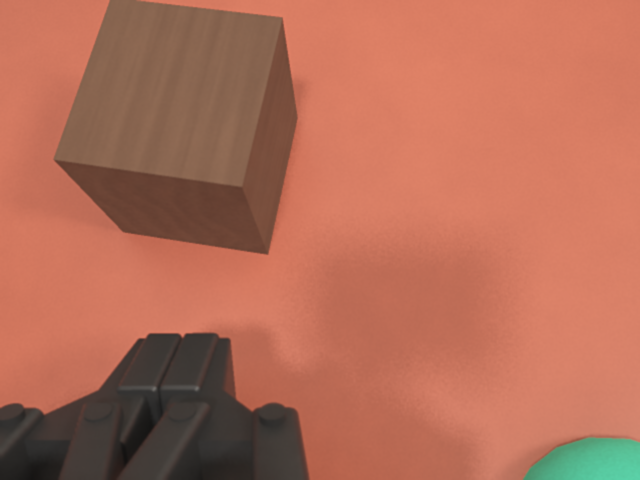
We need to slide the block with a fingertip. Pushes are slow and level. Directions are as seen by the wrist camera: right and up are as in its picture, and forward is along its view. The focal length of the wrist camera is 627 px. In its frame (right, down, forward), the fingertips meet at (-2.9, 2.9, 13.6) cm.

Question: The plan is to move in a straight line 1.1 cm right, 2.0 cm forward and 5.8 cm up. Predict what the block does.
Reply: It slides, and turns counterclockwise by about 35° (seen from above).

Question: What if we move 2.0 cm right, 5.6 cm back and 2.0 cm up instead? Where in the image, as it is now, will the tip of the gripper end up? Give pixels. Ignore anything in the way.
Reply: (256, 313)
